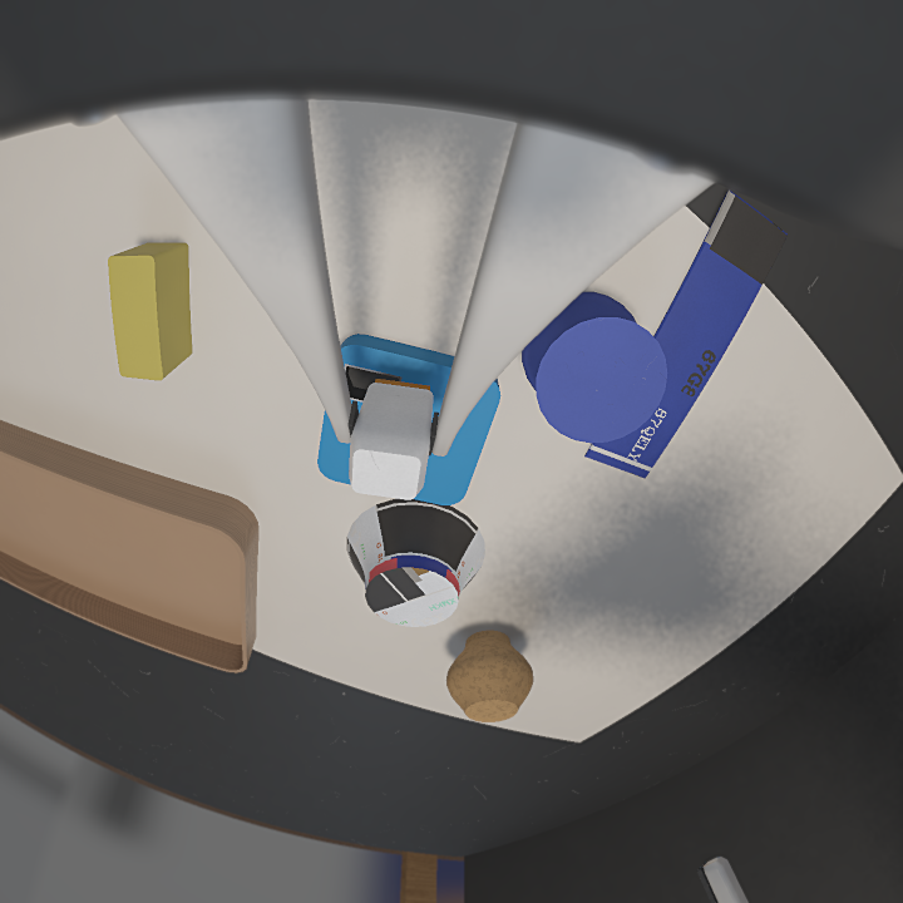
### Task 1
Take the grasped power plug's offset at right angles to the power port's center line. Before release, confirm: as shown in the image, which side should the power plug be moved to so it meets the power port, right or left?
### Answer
Left
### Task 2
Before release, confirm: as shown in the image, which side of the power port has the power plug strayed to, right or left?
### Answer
Right
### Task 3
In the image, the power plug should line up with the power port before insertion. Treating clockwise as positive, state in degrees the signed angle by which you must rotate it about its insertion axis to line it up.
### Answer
+6.3°
